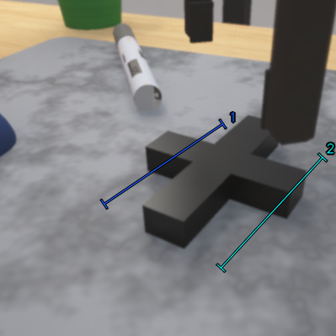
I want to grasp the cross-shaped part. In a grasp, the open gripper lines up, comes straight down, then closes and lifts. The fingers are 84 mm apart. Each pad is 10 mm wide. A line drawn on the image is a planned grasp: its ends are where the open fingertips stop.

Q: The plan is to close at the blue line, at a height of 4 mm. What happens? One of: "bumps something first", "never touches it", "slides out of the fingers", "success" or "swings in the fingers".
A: success
